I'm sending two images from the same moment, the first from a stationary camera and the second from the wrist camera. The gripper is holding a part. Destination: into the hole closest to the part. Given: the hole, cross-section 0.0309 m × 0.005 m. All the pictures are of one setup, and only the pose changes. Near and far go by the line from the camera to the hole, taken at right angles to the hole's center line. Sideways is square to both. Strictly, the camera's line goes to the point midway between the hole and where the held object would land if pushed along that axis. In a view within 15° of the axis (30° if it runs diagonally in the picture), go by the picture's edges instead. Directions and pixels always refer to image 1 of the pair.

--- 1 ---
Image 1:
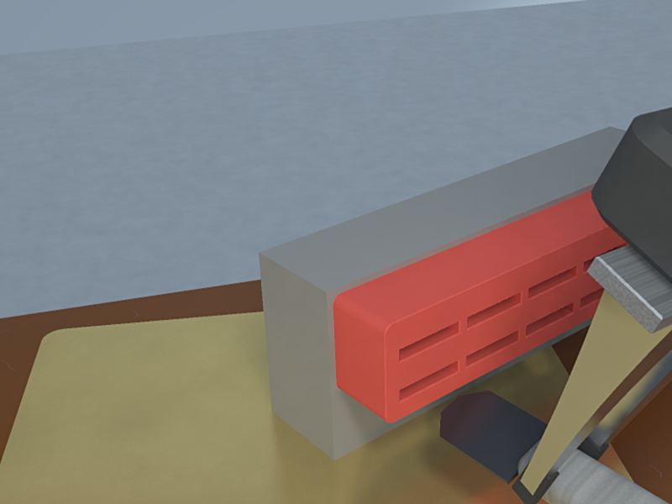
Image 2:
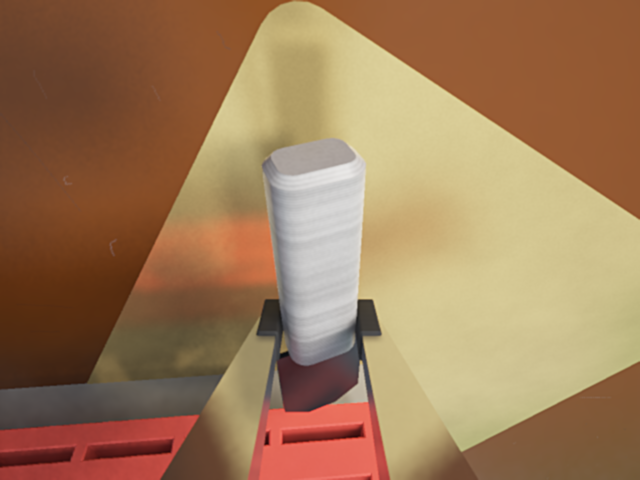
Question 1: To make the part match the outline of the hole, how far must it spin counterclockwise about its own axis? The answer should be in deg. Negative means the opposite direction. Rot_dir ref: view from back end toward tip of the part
-17

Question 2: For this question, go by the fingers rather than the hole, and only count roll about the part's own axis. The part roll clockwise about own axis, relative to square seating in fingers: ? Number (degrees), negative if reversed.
-22

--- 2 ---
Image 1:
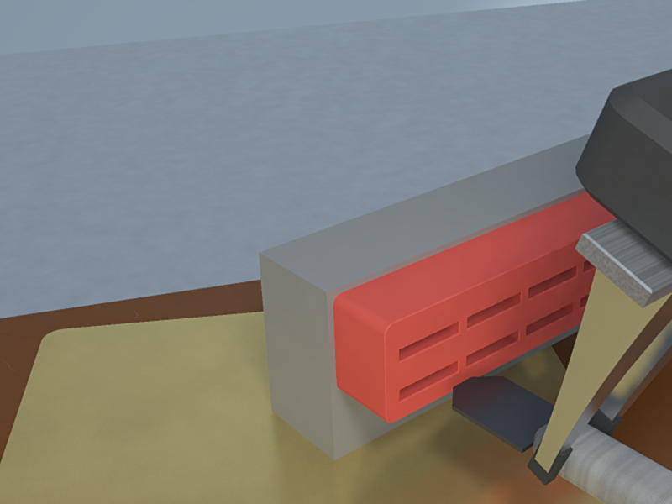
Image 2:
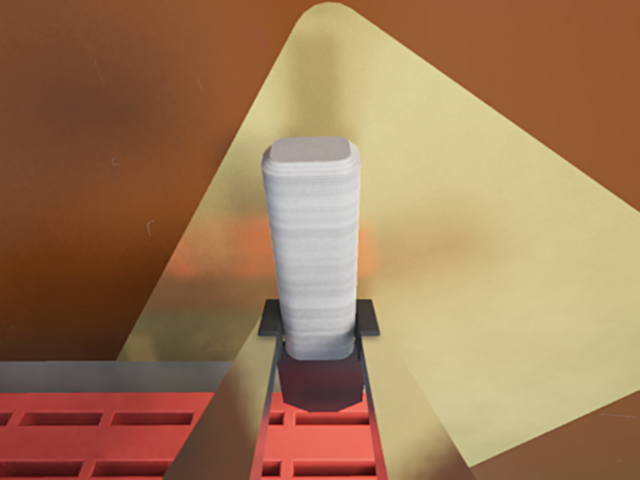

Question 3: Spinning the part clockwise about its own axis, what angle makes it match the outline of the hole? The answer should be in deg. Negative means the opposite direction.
0

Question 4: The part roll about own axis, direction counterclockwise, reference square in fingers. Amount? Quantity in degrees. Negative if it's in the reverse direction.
0

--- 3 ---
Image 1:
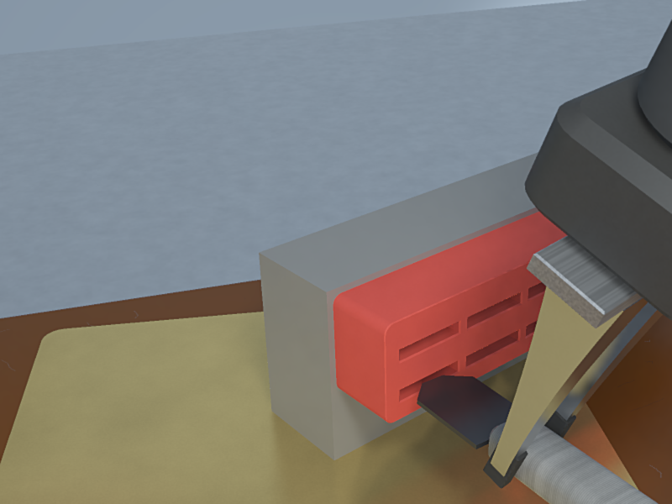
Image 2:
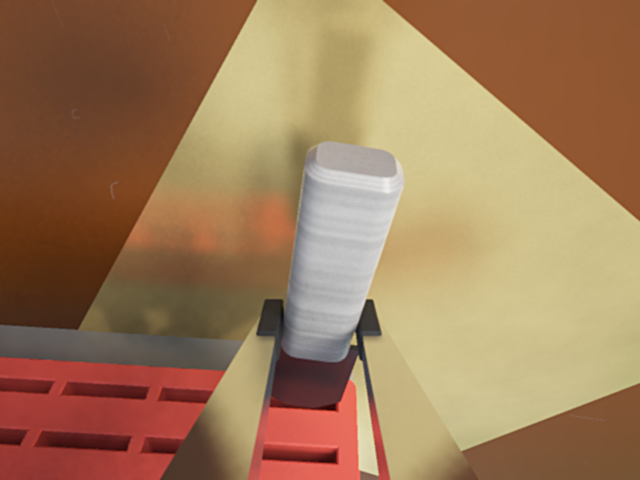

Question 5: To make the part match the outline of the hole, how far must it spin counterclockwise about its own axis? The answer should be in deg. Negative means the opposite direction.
2

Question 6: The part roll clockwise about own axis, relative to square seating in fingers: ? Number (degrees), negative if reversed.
4

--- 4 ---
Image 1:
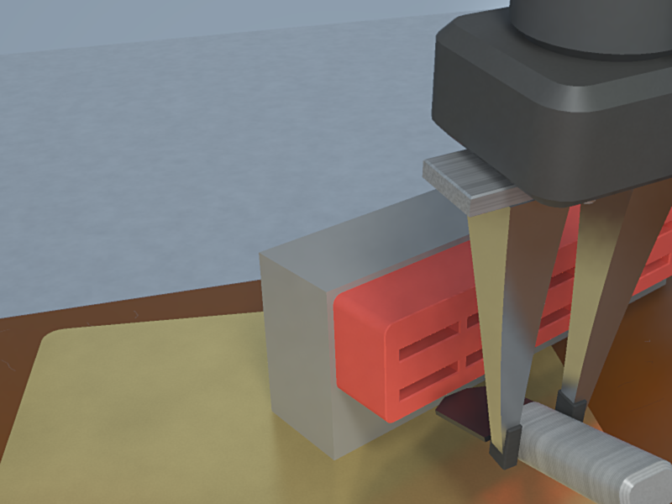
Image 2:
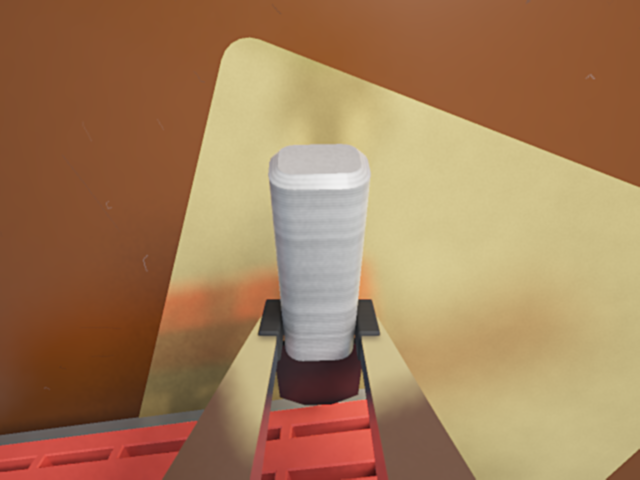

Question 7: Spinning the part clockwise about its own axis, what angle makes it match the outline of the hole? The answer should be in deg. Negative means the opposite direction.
2

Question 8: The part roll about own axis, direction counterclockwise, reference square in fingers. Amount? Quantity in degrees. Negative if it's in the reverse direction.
2

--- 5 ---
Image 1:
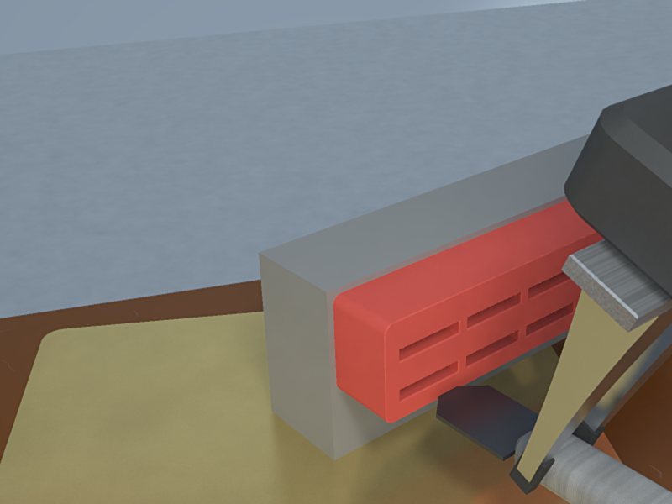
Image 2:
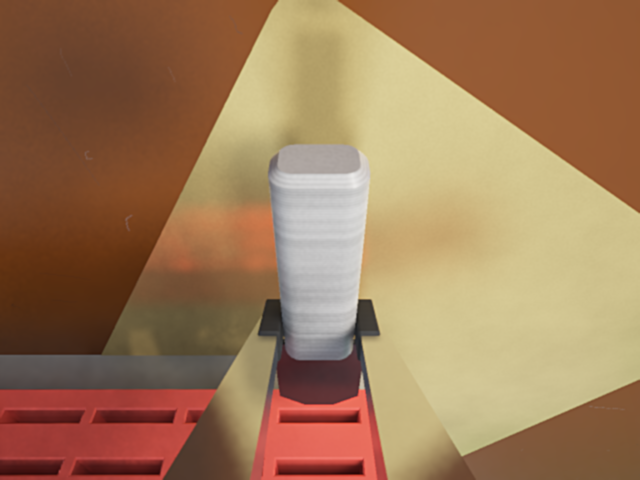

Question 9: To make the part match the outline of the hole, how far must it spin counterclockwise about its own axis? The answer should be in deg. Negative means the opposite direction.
0

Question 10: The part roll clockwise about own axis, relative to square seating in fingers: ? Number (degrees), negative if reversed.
0
